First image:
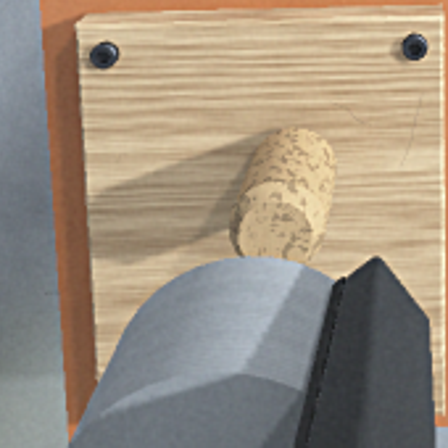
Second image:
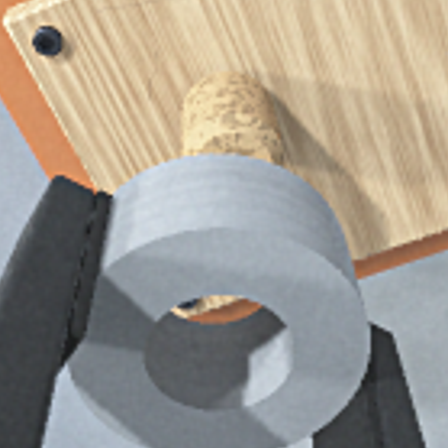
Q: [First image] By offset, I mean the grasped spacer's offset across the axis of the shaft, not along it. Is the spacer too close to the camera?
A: Yes.

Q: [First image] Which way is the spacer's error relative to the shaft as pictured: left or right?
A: Right

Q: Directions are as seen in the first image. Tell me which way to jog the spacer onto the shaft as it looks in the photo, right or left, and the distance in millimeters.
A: Left, 2.0 millimeters

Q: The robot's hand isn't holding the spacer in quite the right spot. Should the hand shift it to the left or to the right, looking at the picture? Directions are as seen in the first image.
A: It should shift it to the left.
